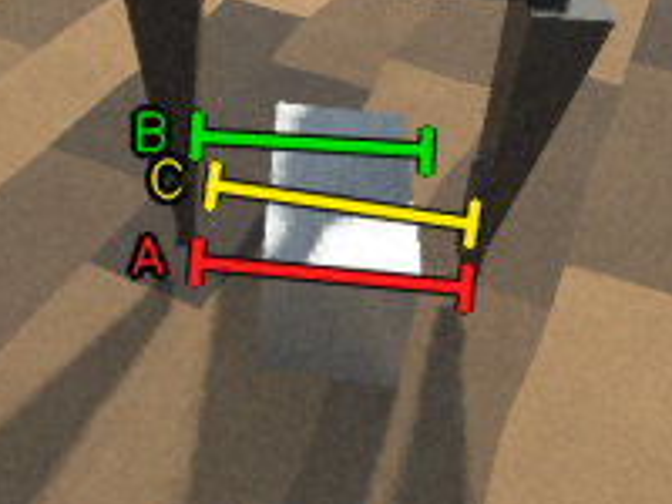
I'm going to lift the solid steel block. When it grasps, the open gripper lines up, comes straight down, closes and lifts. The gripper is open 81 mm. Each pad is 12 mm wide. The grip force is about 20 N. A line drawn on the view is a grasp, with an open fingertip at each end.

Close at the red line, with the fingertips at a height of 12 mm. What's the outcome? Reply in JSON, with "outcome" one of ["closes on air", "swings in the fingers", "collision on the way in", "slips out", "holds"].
{"outcome": "holds"}
